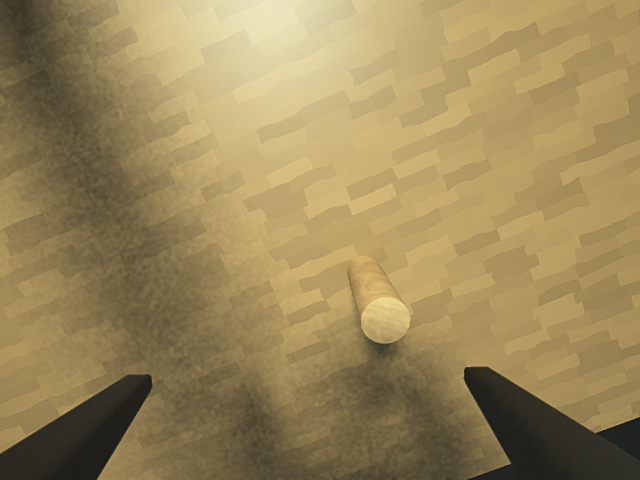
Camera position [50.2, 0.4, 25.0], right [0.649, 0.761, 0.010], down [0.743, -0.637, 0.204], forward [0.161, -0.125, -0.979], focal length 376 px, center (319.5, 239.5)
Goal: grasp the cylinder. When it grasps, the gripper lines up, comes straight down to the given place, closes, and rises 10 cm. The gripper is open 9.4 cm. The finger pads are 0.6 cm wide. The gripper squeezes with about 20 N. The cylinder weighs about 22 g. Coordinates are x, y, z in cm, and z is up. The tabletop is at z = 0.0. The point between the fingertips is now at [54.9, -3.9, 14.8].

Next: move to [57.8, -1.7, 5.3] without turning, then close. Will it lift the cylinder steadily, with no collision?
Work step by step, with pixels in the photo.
Open fingertips: [292, 295] and [462, 291]
Their height above the table: 5.3 cm
Way in: clear.
The fingers overlap it by 3.1 cm from their tips.
Width at the pads: 2.2 cm
Once gripped, the pads press on it head-on.
Weight: about 22 g
Center of mass: [372, 290], 0.2 cm horizontally from the middle of where it's gripped
The pads can hold that.
Answer: Yes.

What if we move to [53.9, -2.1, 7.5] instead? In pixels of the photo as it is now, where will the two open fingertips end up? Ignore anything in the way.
[229, 256] and [424, 252]

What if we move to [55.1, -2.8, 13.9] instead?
[193, 346] and [486, 340]

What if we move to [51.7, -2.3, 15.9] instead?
[87, 281] and [458, 273]

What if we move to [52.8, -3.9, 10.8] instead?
[156, 287] and [394, 282]

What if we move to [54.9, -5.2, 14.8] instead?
[124, 405] and [432, 397]

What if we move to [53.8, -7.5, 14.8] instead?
[43, 424] and [348, 417]

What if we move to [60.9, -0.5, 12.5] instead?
[357, 401] and [607, 395]
